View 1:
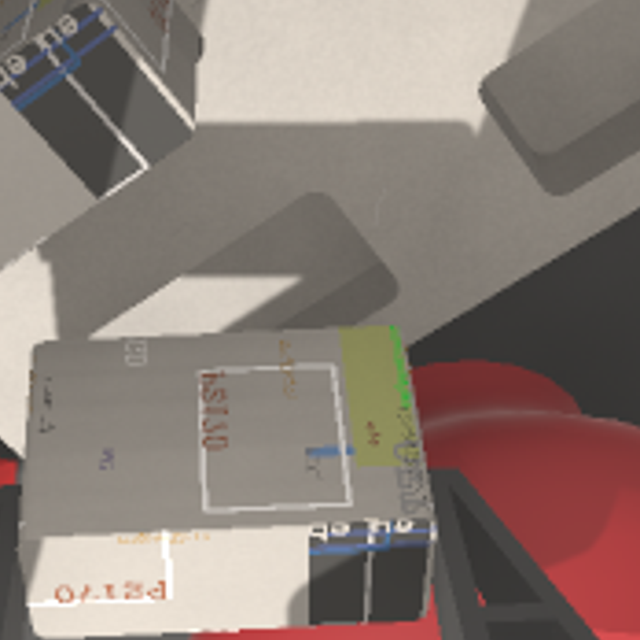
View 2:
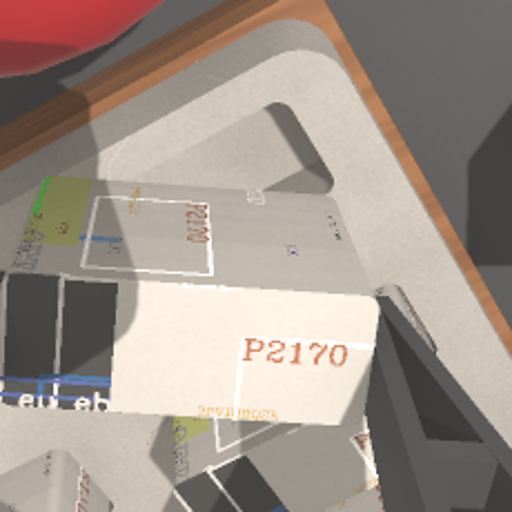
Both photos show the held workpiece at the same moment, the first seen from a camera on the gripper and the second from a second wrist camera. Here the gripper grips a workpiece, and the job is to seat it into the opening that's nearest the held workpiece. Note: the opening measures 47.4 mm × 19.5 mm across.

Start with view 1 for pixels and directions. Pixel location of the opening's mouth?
[215, 334]

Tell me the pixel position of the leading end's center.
[220, 385]

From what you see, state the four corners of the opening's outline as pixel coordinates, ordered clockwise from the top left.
[30, 375], [320, 183], [407, 293], [123, 467]

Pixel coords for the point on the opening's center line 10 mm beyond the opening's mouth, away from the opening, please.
[214, 379]

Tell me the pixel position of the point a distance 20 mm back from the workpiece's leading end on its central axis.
[225, 504]

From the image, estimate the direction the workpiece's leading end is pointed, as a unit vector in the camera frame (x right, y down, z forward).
[-0.04, -0.73, 0.68]

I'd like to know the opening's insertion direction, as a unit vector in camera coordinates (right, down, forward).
[0.00, -0.62, 0.78]

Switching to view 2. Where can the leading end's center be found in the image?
[185, 239]

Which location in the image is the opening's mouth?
[186, 209]

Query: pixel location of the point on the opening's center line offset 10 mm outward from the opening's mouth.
[188, 244]

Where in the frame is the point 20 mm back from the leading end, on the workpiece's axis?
[186, 304]

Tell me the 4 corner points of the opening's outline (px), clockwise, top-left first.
[33, 231], [283, 96], [339, 187], [97, 313]

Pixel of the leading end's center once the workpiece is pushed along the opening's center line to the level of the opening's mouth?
[183, 204]

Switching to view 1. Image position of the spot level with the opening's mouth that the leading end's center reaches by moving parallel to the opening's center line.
[220, 340]

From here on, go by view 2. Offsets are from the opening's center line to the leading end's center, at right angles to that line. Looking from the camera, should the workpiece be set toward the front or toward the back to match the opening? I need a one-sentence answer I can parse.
It should be set toward the back.

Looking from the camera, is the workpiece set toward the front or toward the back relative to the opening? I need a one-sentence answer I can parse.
It is set toward the front.

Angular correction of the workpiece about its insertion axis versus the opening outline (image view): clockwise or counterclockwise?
counterclockwise

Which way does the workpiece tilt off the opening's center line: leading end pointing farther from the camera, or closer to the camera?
Farther

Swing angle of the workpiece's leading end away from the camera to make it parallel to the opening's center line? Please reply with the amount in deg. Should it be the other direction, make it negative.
-9

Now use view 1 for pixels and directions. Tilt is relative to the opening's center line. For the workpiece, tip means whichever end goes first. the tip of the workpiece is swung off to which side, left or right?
left
